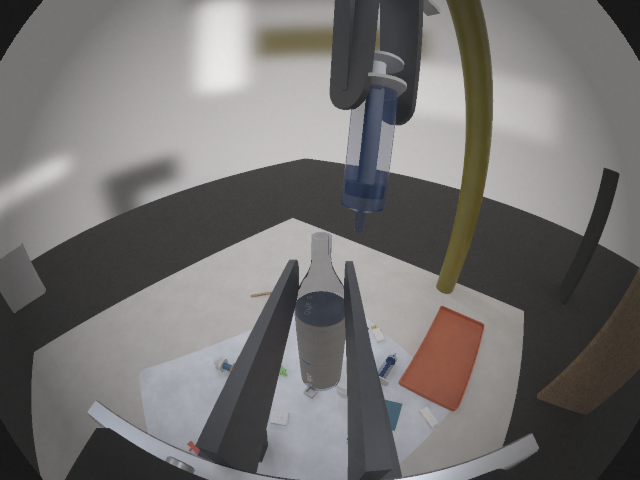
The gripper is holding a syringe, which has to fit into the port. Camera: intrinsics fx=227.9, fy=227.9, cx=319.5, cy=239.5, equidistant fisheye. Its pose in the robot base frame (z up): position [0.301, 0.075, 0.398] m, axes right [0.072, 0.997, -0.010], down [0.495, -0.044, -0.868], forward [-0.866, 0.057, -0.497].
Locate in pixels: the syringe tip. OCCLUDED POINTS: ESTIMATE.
[358, 231]

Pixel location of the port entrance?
[321, 235]

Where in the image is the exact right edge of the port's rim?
[328, 236]

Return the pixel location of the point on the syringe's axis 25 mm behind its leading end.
[365, 182]

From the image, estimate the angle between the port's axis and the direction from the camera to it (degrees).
66

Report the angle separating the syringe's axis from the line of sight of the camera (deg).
72

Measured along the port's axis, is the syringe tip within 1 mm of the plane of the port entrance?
yes

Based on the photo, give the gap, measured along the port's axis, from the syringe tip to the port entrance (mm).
0

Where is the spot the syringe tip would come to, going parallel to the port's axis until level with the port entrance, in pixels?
[358, 231]

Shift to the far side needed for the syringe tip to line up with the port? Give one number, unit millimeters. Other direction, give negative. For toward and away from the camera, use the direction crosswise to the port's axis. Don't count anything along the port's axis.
-7

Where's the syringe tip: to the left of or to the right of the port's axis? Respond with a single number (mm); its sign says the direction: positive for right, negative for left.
18

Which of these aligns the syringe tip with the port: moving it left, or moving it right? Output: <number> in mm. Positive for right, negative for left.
-18

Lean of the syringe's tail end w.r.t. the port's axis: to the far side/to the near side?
far side

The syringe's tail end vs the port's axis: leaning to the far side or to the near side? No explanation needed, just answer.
far side

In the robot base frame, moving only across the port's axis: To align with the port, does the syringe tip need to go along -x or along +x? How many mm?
3 mm +x

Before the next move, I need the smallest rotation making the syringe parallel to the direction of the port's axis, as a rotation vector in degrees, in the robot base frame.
[6, 3, 0]

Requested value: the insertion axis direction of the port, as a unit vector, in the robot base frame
[0.09, -0.01, -1.00]

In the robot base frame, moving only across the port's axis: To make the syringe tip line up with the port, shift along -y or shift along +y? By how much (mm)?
19 mm -y

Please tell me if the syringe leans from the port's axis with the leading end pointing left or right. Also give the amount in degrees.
5° left

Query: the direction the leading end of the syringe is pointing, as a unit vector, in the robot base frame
[0.14, -0.11, -0.98]

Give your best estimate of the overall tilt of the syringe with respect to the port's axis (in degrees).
6
